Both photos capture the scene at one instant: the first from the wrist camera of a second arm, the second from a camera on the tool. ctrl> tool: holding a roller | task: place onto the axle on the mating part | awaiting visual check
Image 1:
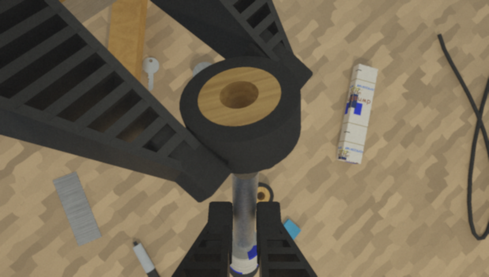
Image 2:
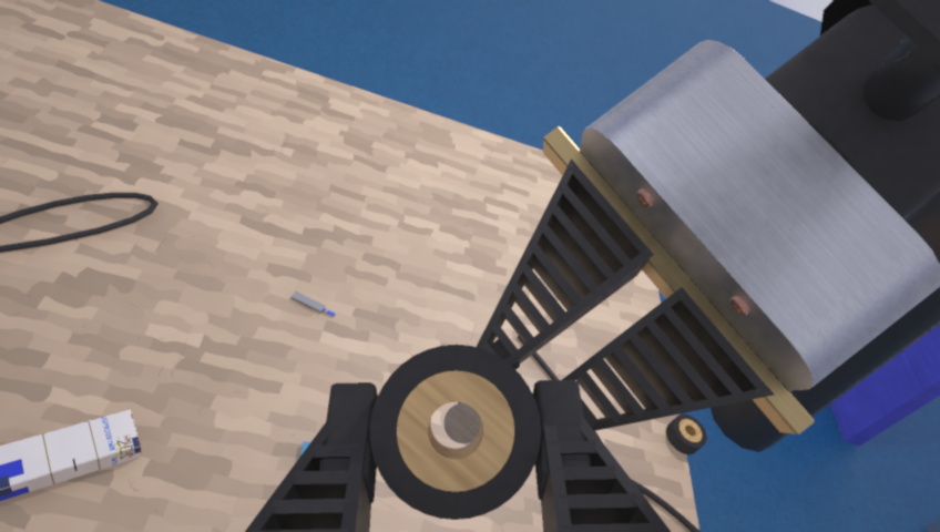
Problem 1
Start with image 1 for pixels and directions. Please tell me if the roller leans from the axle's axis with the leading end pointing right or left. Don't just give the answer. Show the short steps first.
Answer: Leading end at (246, 129)
10 mm back along its center line: (241, 105)
If it were straight, that would be at (246, 104)
The difference has a component of 5.5 px left
At about 3.81 px/mm, that's 5.5 / 3.81 = 1.4 mm
Its tail end leans asin(1.4 / 10) = 8° that way, so its leading end points right
Answer: right
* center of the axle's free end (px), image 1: (245, 167)
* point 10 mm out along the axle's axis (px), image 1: (245, 148)
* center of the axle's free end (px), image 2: (463, 423)
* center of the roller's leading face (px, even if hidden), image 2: (455, 422)
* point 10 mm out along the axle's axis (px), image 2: (459, 422)
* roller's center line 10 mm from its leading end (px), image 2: (455, 428)
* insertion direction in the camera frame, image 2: [0.07, 0.24, 0.97]
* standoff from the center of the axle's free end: 18.8 mm
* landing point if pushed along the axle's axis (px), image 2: (463, 423)
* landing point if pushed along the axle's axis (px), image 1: (245, 167)
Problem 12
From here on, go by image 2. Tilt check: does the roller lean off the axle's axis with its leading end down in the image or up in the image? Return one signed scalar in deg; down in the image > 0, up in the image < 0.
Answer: -6
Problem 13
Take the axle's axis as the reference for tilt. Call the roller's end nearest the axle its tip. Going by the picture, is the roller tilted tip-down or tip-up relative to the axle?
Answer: tip-up
